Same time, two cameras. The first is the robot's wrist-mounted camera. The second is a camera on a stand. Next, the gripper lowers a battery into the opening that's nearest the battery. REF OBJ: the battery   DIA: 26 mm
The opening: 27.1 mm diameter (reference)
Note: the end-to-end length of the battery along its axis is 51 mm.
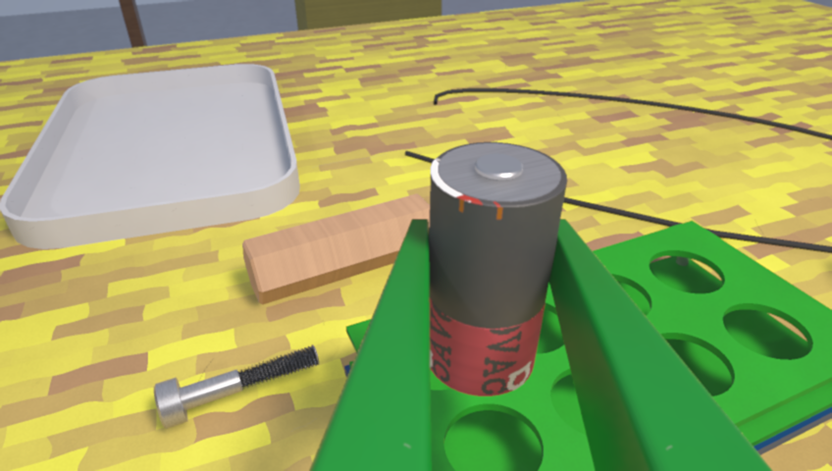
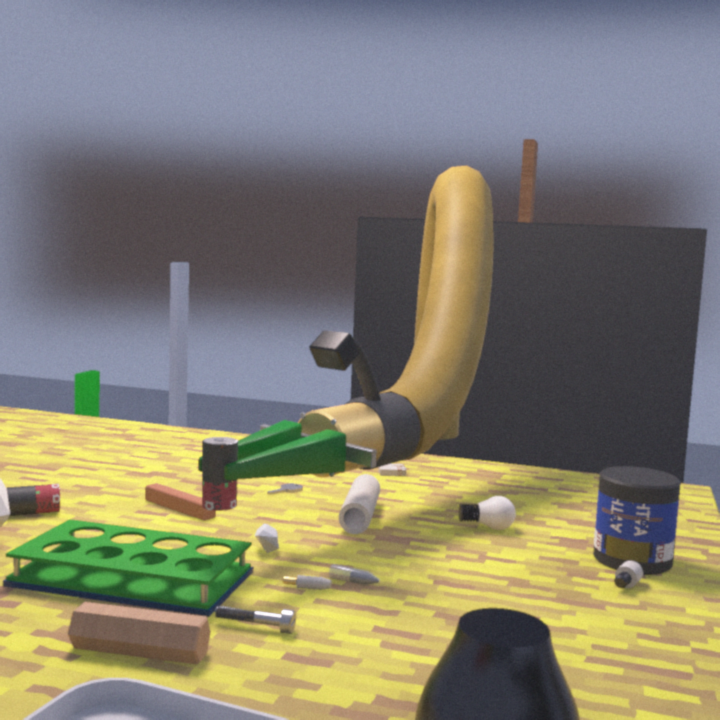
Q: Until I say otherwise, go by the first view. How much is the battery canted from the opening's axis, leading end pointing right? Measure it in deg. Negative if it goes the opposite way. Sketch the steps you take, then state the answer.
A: Leading end at (479, 354)
50 mm back along its center line: (498, 169)
If it were straight, that would be at (494, 169)
The difference has a component of 4.1 px right
At about 5.27 px/mm, that's 4.1 / 5.27 = 0.8 mm
Its rear end leans asin(0.8 / 50) = 1° that way, so its leading end points left
Final answer: -1

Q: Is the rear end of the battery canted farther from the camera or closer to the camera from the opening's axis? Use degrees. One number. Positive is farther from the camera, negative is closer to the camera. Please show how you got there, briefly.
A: Leading end at (479, 354)
50 mm back along its center line: (498, 169)
If it were straight, that would be at (494, 169)
The difference has a component of 0.4 px farther from the camera
At about 2.46 px/mm, that's 0.4 / 2.46 = 0.2 mm
Its rear end leans asin(0.2 / 50) = 0° that way
Final answer: 0
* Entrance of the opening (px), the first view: (493, 443)
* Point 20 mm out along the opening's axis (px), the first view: (499, 394)
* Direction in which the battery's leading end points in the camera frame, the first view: [-0.01, 0.82, 0.57]
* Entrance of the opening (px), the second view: (213, 548)
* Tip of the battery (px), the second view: (219, 506)
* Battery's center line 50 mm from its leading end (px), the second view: (220, 440)
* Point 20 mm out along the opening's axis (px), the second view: (214, 522)
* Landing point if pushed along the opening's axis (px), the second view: (218, 550)
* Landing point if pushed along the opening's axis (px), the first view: (472, 442)
